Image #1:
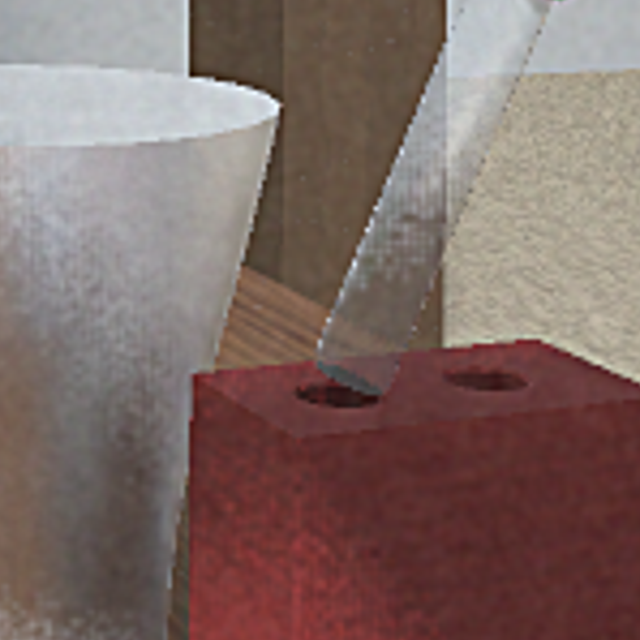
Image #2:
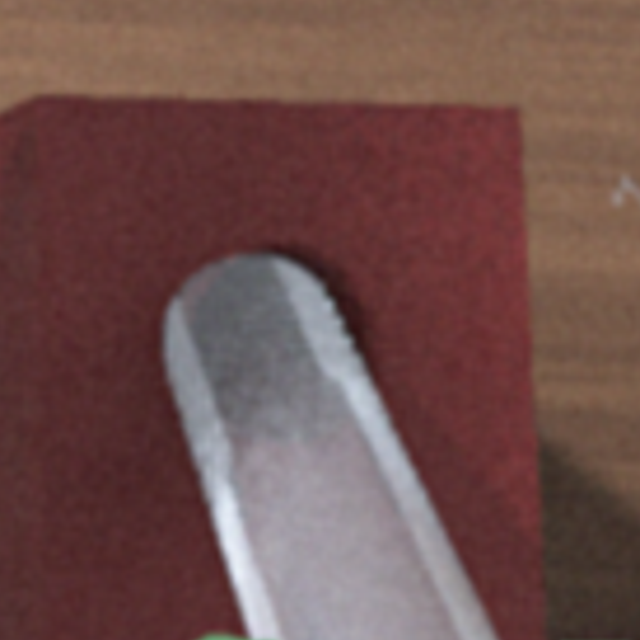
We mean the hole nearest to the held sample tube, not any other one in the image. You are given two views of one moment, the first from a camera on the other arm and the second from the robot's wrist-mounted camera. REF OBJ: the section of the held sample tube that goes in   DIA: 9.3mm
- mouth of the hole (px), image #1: (339, 394)
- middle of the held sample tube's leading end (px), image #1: (348, 378)
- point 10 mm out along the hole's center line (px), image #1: (340, 310)
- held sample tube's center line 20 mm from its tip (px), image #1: (414, 222)
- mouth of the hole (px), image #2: (283, 346)
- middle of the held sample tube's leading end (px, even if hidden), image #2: (249, 337)
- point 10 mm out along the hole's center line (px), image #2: (341, 338)
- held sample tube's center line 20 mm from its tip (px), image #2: (302, 468)
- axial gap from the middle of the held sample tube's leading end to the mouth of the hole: 2.6 mm
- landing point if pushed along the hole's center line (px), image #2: (235, 339)
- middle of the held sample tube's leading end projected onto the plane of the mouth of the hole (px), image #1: (348, 400)
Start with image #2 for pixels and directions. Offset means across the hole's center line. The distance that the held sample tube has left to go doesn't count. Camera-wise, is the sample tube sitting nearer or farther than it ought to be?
nearer
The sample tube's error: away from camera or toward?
Toward the camera.
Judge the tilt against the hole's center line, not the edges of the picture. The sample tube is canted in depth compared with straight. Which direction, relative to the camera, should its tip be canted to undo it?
Toward the camera
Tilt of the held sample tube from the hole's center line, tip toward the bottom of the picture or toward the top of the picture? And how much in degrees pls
18° up
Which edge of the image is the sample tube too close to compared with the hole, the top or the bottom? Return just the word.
top
